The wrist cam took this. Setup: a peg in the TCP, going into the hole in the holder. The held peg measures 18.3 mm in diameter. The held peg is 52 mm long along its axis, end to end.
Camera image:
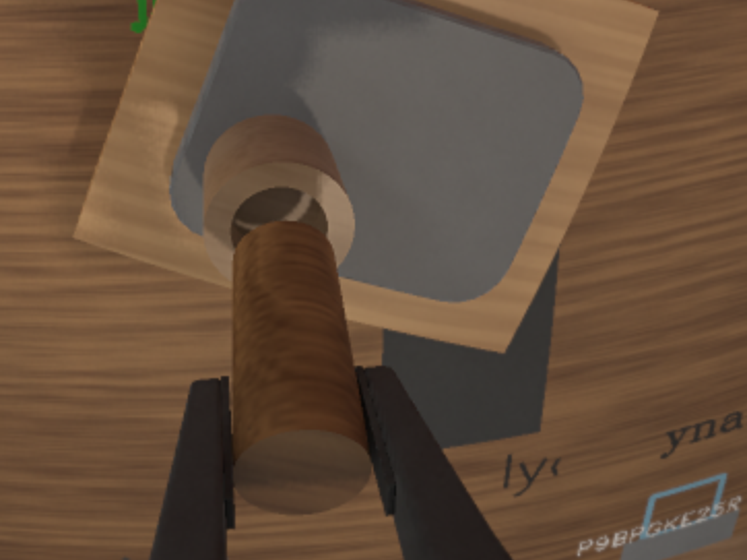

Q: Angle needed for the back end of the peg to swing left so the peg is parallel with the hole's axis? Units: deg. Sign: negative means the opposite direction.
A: -3
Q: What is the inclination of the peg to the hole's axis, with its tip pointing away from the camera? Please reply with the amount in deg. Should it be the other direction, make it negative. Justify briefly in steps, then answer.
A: If it were straight, the peg would be seen about 29° from end-on
It's seen about 35° from end-on
Its back end leans 35 - 29 = 6° away from the camera, so its tip points toward the camera
Answer: -6
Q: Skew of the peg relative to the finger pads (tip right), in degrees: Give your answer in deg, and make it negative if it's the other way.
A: 2
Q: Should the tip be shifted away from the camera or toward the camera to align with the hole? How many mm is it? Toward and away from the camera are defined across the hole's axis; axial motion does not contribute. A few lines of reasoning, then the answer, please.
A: Tip at (283, 262), hole at (279, 230)
Gap along the axis ≈ 10.3 mm
Pushed straight in, it lands at (279, 237)
Its miss has a component of 6.5 px away from the camera
Scale that way ≈ 4.58 px/mm
Offset = 6.5 / 4.58 = 1.4 mm
Answer: 1.4 mm toward
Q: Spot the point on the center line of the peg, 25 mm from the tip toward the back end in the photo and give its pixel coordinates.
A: (291, 350)
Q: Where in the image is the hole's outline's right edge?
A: (327, 221)
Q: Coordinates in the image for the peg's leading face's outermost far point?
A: (290, 300)
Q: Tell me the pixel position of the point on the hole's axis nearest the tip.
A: (283, 255)
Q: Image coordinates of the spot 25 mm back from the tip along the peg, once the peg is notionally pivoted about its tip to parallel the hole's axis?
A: (296, 335)
